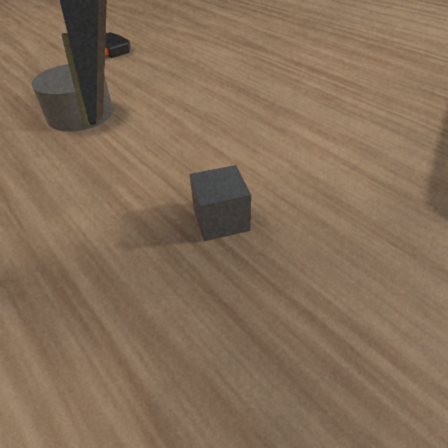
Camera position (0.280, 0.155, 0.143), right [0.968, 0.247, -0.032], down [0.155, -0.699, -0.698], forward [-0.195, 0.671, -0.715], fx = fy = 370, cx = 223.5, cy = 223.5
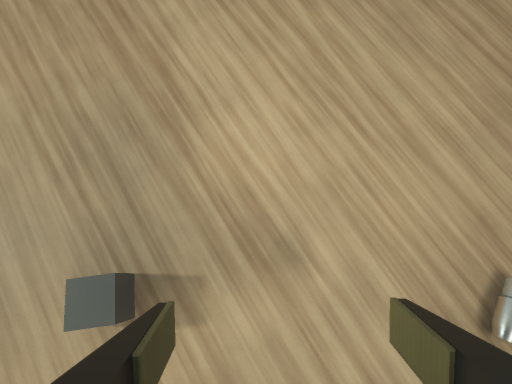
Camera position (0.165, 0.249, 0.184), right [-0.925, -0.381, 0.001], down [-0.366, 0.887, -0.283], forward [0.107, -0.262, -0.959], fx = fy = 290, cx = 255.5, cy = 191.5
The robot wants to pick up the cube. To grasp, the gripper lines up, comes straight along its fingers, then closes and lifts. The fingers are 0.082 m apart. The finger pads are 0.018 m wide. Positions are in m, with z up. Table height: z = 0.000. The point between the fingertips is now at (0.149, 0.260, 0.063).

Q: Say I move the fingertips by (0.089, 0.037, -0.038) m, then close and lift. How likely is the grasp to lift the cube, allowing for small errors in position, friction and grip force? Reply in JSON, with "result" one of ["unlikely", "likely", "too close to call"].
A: {"result": "too close to call"}
